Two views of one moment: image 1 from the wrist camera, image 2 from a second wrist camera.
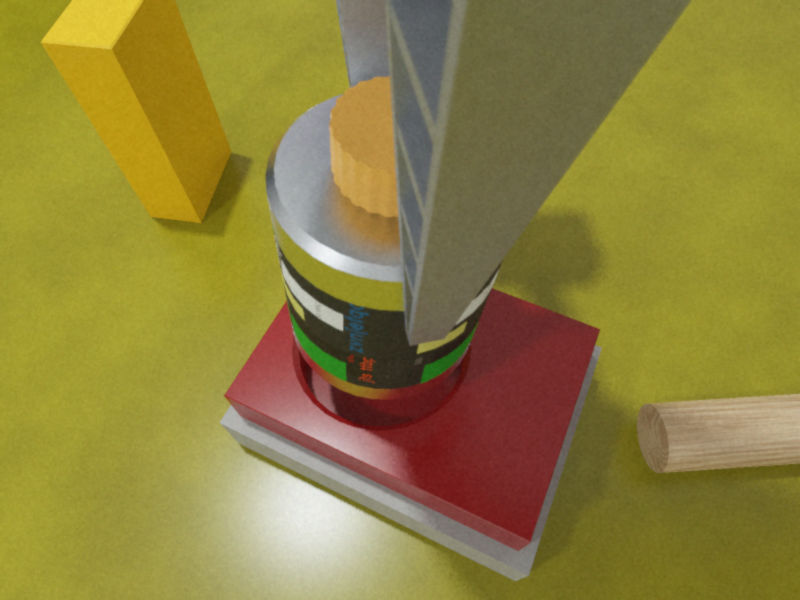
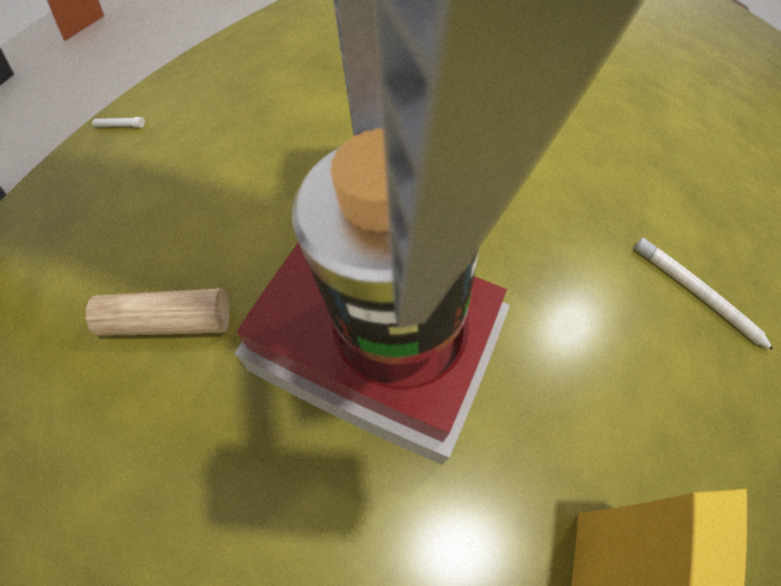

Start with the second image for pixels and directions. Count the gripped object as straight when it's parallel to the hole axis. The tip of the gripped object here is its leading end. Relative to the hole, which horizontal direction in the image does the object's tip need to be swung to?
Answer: Left
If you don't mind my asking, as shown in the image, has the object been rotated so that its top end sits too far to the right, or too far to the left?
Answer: Its top end sits 4.8° too far to the left.
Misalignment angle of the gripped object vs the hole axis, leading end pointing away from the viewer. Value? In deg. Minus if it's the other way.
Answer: 1.6
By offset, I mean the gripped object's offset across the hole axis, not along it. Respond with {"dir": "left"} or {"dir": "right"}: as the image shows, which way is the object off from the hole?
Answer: {"dir": "left"}
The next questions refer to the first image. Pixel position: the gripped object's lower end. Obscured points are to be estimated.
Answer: (383, 317)
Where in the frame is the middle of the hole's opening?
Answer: (381, 342)
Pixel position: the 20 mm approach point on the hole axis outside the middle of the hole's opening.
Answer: (378, 314)
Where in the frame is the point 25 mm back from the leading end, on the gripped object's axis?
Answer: (387, 271)
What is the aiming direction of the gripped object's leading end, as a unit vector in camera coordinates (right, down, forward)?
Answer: [-0.07, 0.52, 0.85]
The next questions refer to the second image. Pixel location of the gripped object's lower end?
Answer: (399, 301)
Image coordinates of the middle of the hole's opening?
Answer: (401, 323)
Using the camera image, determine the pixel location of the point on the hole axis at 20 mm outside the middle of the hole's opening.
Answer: (402, 301)
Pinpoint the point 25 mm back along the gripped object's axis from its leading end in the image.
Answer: (395, 267)
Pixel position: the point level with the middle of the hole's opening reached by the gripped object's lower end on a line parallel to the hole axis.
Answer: (398, 322)
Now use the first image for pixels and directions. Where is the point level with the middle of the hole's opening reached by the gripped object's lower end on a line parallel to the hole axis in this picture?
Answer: (385, 344)
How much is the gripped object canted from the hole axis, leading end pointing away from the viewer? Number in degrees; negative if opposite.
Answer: -0.8
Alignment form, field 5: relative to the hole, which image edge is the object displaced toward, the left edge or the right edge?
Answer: Right edge
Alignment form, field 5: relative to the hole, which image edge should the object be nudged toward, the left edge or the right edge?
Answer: Left edge
